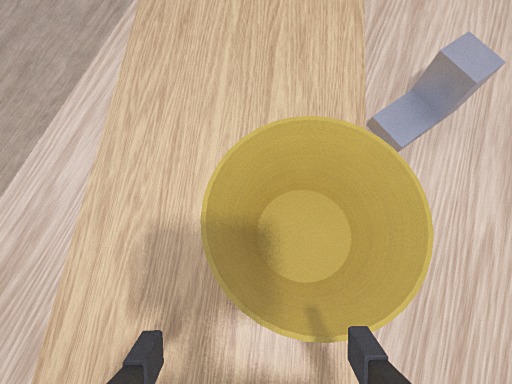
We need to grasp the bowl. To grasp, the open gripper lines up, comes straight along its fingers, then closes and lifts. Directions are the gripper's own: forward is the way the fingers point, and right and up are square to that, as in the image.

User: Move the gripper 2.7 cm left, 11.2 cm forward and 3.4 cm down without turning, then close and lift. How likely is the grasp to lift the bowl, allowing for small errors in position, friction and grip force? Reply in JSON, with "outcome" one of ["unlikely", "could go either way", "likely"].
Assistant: {"outcome": "unlikely"}

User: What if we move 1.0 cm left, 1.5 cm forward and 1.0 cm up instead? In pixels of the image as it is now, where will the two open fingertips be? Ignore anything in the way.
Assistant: (149, 308) and (316, 305)

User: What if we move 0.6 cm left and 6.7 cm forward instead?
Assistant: (182, 285) and (305, 282)
